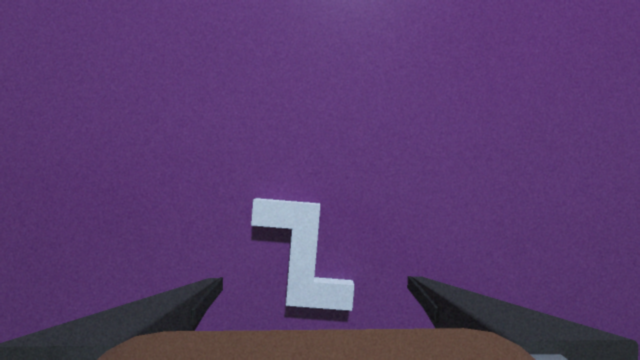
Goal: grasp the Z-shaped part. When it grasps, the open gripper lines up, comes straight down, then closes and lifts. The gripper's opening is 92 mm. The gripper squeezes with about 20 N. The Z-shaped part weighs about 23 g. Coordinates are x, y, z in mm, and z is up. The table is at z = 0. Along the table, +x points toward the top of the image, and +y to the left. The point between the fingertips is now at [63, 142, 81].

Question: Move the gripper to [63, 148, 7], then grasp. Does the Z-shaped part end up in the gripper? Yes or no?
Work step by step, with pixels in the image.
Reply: Open fingertips: [245, 246] and [367, 245]
Their height above the table: 7 mm
Way in: clear.
The fingers overlap it by 3 mm from their tips.
Width at the pads: 19 mm
Once gripped, the pads press on it about 5° from head-on.
Weight: about 23 g
Center of mass: [303, 253], 6 mm horizontally from the middle of where it's gripped
The pads can hold that.
Answer: Yes
